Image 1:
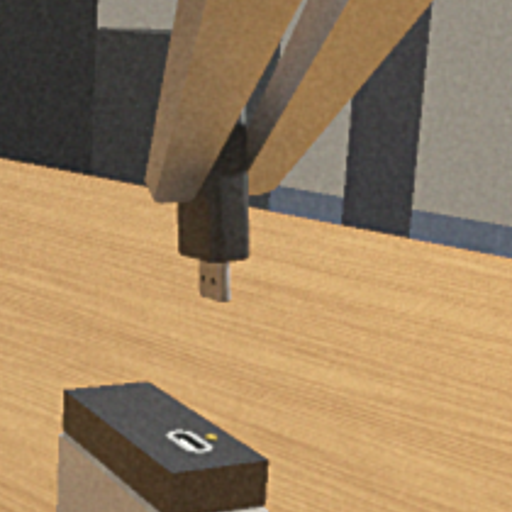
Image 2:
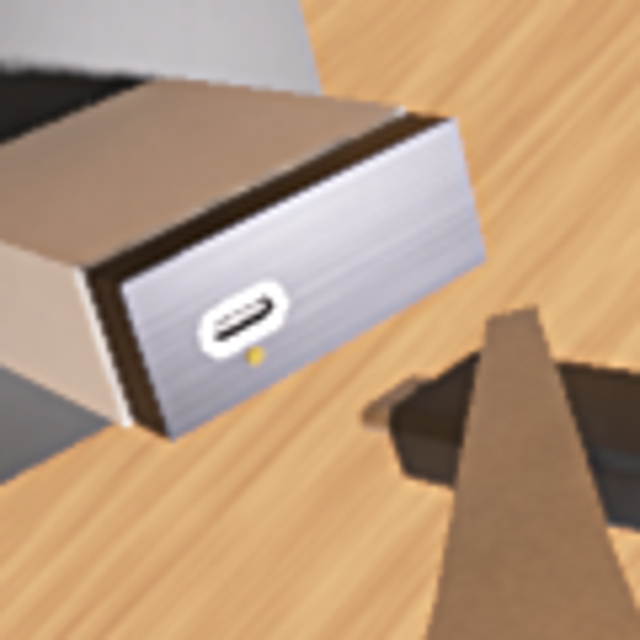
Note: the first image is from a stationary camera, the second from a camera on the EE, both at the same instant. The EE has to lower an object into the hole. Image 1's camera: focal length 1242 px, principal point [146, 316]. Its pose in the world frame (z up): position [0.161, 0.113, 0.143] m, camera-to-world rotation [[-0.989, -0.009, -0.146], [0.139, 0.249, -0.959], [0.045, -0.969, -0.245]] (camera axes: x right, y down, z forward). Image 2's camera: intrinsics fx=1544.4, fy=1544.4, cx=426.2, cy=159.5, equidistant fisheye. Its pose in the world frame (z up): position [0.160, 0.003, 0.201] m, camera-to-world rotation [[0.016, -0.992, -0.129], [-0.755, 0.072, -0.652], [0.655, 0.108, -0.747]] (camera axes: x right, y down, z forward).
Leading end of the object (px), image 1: [215, 298]
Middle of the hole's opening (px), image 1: [189, 441]
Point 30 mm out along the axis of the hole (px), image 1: [199, 271]
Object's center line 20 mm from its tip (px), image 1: [211, 178]
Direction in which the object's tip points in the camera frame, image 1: [0.04, 0.98, 0.20]
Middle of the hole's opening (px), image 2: [243, 319]
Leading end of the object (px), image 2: [389, 401]
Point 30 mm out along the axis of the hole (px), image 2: [431, 381]
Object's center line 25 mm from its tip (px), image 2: [599, 441]
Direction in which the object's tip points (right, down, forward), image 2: [-0.70, -0.02, 0.72]
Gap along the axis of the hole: 26 mm
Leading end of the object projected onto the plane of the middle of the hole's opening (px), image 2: [233, 346]
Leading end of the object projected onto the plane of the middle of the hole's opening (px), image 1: [206, 443]
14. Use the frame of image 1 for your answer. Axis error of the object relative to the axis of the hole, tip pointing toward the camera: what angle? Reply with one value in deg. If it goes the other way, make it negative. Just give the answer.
+2
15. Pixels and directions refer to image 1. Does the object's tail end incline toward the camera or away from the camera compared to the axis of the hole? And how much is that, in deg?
Away, 2°
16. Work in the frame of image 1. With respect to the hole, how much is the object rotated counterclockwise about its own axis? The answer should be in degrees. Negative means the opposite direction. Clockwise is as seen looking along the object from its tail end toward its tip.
0
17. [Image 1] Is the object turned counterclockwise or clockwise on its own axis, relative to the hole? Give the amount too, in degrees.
0°
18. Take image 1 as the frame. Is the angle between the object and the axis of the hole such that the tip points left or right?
Right
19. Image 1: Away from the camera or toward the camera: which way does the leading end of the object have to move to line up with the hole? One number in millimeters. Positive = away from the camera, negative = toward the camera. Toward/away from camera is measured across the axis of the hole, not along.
+1
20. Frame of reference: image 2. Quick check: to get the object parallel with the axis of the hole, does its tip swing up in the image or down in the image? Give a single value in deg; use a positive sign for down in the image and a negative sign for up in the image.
-6
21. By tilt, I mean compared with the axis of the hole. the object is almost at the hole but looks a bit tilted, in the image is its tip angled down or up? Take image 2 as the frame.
its tip is angled down.
